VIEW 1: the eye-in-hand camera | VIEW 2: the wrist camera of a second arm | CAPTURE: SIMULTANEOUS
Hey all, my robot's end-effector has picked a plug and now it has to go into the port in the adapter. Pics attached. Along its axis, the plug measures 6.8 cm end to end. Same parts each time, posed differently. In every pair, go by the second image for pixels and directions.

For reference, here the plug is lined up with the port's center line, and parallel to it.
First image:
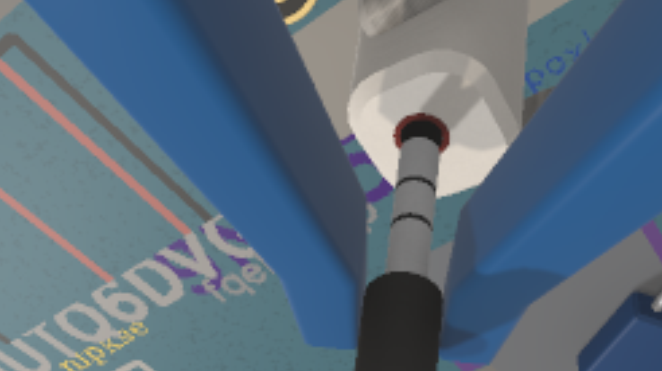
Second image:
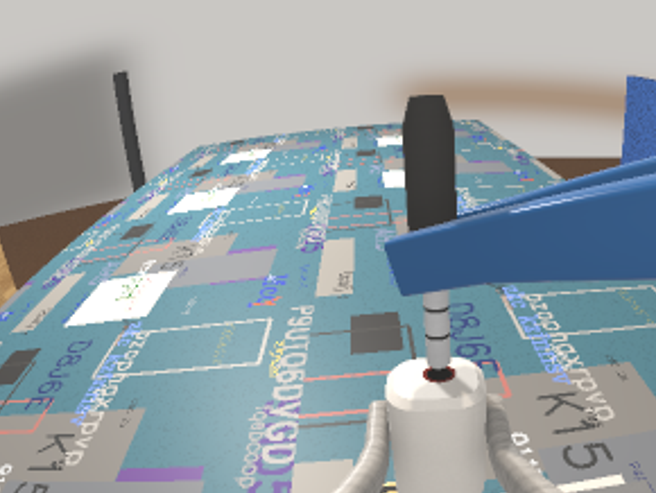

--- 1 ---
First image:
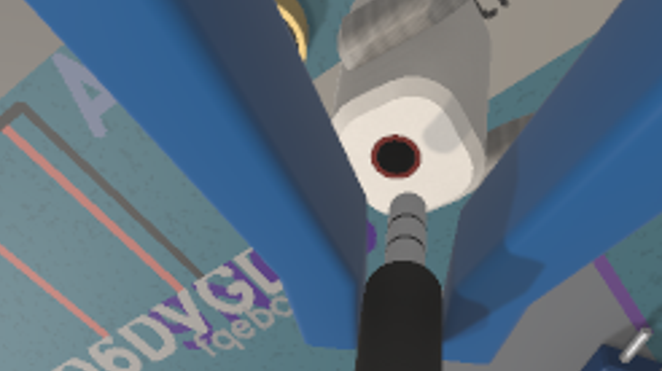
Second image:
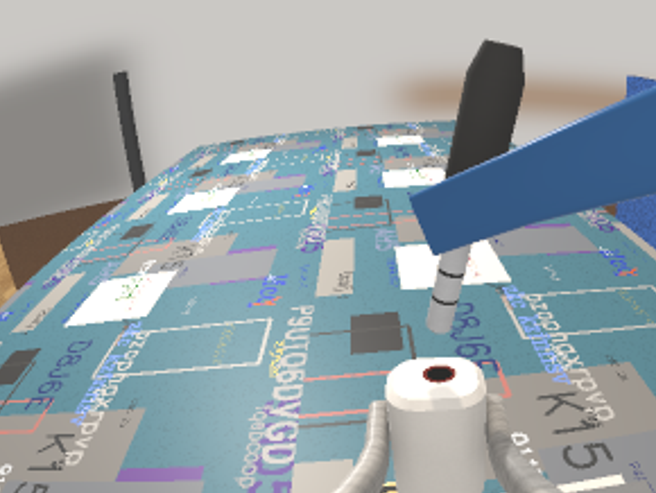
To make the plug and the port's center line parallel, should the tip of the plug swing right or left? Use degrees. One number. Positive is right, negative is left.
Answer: +13
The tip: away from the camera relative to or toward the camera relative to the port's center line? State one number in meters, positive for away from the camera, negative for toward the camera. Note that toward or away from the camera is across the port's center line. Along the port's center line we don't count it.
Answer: -0.0037
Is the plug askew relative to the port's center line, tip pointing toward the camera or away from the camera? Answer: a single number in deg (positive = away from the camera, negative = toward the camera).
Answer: +10
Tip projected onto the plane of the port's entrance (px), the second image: [440, 381]

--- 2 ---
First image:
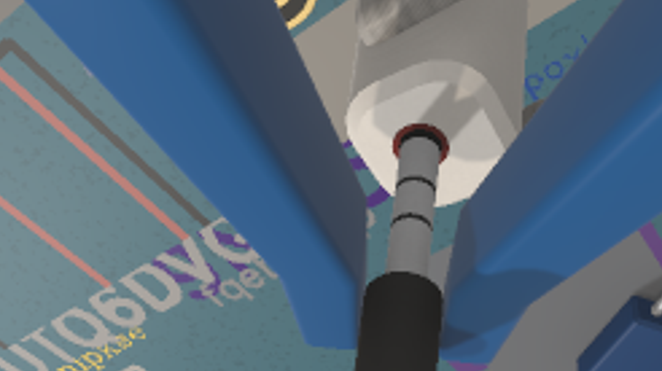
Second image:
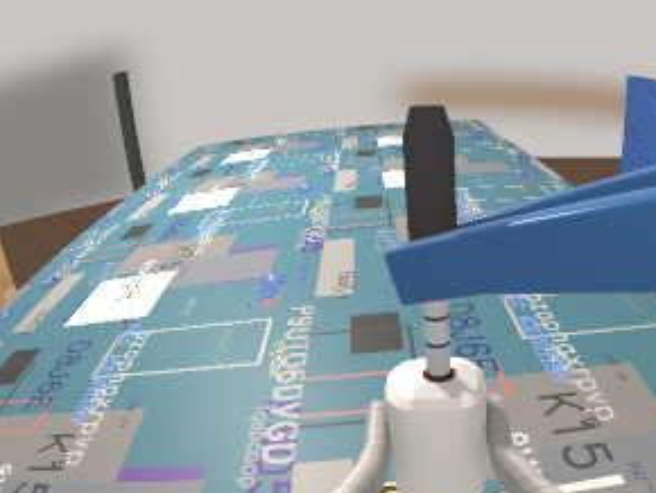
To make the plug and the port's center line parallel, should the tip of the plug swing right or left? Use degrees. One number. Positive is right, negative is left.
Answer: 0
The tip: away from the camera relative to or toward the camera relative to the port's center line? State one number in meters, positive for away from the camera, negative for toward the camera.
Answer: +0.0001
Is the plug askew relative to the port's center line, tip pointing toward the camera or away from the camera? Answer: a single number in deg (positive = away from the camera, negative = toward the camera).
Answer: 0
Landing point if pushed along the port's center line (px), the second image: [438, 373]
